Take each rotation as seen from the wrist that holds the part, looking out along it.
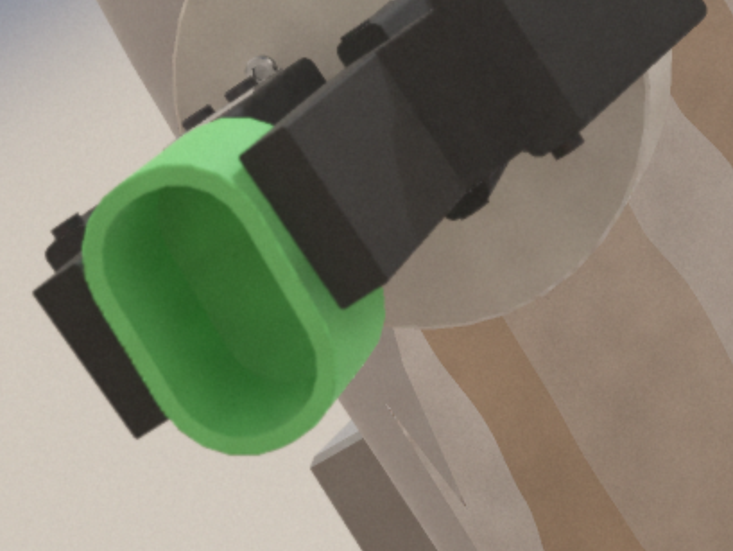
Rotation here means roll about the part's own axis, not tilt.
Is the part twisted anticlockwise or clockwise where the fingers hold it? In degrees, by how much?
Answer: anticlockwise, 4°
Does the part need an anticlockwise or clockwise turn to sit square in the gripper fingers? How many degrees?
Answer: clockwise, 4°
